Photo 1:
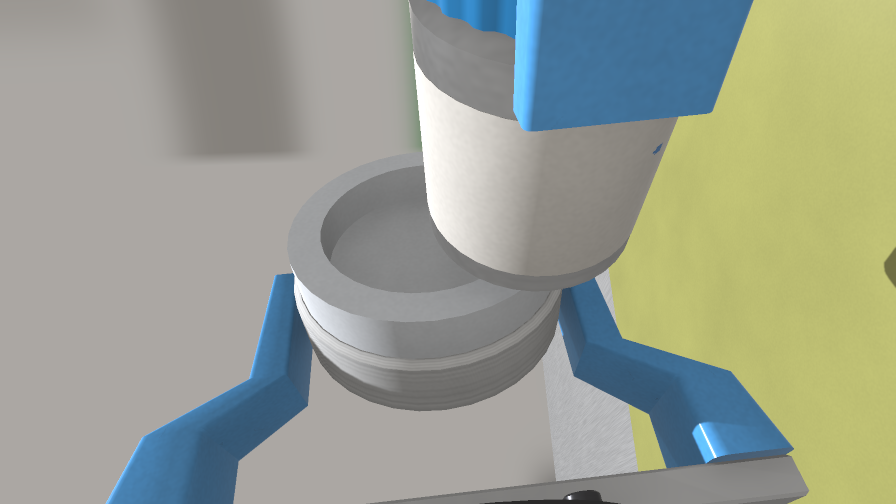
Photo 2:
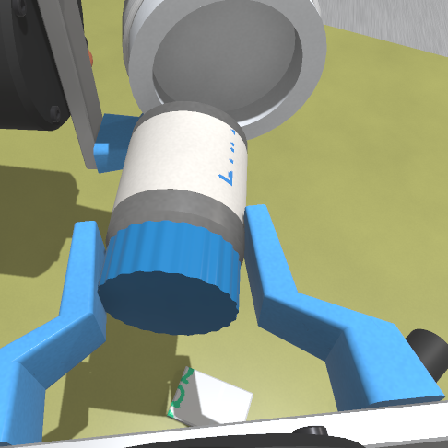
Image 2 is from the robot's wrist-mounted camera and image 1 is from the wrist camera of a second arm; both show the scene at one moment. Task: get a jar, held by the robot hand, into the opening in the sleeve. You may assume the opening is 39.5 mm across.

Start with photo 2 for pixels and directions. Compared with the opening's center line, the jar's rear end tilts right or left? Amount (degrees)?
left, 11 deg

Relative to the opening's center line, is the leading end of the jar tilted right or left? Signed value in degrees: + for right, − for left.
11

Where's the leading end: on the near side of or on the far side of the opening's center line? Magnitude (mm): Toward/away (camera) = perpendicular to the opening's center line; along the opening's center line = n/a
far side, 15.5 mm

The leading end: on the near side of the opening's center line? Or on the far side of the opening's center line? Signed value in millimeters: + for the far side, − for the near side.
15.5
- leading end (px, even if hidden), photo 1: (527, 216)
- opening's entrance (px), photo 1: (423, 219)
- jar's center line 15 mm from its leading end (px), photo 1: (537, 146)
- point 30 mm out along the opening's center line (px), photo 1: (406, 61)
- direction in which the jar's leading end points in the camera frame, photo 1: [0.03, 0.61, 0.79]
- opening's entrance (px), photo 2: (227, 73)
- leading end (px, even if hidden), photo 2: (189, 142)
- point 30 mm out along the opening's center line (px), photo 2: (247, 153)
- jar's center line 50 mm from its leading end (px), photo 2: (167, 302)
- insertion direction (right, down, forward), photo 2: [-0.09, -0.79, 0.61]
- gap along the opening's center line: 6.6 mm
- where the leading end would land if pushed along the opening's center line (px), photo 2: (187, 127)
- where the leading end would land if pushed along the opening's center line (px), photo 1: (525, 246)

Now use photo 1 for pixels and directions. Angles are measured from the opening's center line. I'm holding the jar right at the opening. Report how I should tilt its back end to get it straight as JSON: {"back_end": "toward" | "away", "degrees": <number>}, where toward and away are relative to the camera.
{"back_end": "away", "degrees": 11}

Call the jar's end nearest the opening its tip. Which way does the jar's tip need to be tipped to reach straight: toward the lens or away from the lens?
Toward the lens, by 11°.
